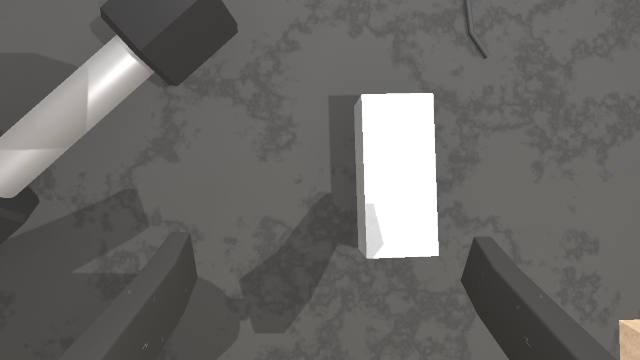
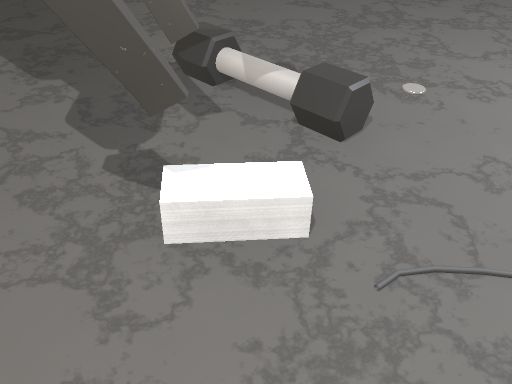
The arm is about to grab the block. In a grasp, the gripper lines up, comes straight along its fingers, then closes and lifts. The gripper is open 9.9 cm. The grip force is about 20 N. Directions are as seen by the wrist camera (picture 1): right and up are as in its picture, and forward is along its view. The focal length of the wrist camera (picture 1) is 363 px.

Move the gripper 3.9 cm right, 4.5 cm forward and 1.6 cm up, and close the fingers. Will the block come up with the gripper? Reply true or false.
false

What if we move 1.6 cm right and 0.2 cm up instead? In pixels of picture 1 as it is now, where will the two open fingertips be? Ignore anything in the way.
(238, 251) and (509, 255)

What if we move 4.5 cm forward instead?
(226, 236) and (429, 239)

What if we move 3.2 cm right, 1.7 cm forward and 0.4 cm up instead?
(288, 238) and (527, 241)
